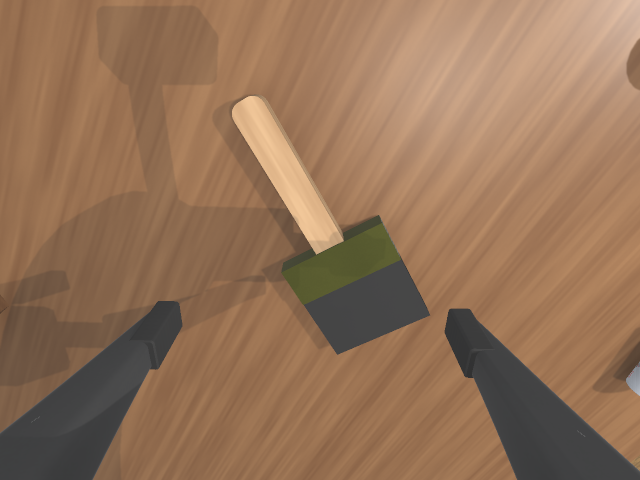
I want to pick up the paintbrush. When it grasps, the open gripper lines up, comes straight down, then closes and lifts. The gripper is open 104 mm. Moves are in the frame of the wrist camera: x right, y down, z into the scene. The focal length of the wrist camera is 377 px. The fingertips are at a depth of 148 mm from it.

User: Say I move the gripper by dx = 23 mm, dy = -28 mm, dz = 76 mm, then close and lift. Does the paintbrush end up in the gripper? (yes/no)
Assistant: yes

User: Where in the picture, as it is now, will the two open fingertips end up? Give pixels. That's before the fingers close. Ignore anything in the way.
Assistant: [267, 241] and [442, 246]

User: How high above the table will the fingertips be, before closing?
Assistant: 4 mm

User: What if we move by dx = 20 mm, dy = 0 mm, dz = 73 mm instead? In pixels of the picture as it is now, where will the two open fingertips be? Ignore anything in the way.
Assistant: [261, 289] and [438, 294]
